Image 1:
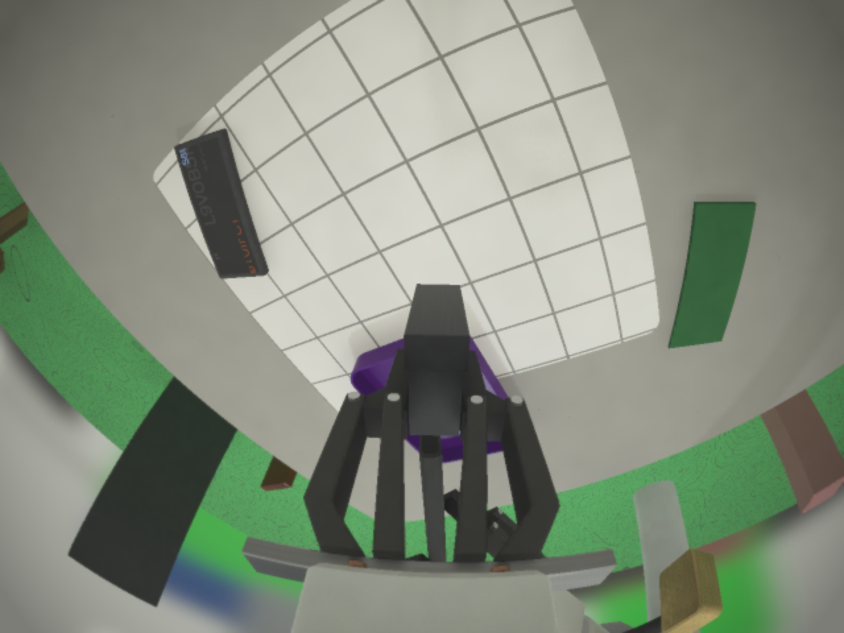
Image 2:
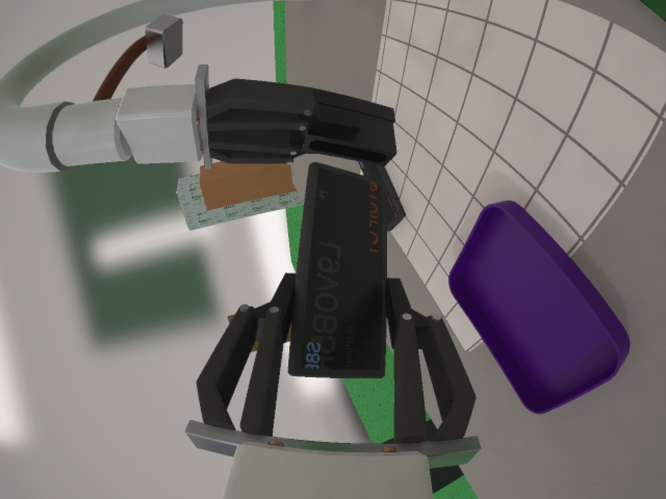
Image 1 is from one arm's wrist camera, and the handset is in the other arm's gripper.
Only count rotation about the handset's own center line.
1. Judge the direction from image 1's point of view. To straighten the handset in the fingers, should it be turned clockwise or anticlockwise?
Clockwise
